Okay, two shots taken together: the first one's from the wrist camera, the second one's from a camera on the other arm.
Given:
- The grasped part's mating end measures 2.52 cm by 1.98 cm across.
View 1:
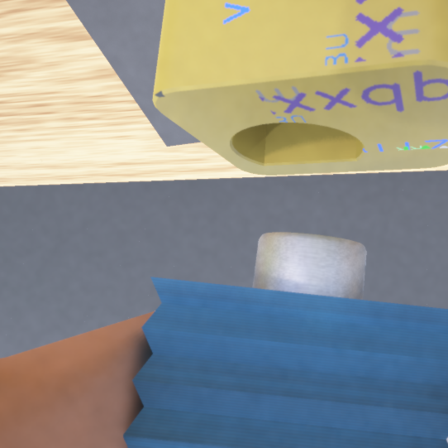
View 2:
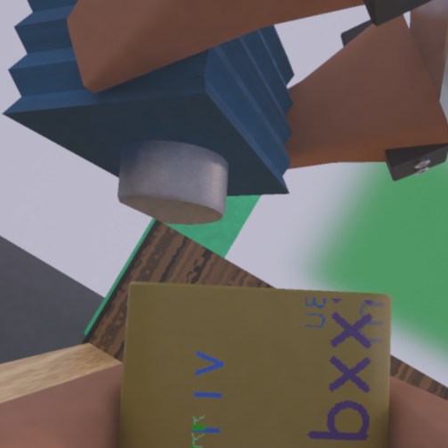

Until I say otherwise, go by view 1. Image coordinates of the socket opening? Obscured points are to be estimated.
[297, 150]
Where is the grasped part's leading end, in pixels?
[312, 241]
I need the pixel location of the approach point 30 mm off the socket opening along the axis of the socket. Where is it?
[290, 297]
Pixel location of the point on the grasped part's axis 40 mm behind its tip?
[293, 425]
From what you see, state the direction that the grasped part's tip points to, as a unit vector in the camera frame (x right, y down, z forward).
[0.11, -0.97, 0.20]
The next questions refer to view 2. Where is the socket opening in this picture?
[234, 289]
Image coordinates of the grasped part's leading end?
[170, 212]
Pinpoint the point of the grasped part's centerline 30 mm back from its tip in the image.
[179, 90]
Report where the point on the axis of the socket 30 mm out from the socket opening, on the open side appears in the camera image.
[241, 159]
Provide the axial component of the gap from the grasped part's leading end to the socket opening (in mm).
16.7 mm
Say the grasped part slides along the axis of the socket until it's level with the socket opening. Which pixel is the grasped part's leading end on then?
[165, 285]
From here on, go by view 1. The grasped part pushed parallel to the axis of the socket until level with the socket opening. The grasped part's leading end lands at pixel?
[315, 173]
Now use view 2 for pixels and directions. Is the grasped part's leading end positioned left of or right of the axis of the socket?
left
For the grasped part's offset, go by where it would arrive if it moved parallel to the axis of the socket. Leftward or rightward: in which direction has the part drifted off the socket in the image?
Leftward
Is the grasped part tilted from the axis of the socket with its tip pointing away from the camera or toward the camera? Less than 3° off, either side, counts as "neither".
toward
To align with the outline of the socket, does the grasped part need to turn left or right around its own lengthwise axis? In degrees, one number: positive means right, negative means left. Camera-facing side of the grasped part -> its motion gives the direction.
17
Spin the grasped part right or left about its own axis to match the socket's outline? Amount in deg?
right, 17°
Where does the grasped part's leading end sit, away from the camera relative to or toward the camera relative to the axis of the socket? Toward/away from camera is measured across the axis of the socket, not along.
away
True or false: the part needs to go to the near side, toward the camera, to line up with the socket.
True
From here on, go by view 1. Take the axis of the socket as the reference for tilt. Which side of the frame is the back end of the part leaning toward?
Left
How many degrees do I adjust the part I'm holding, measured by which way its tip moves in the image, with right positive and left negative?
-4°
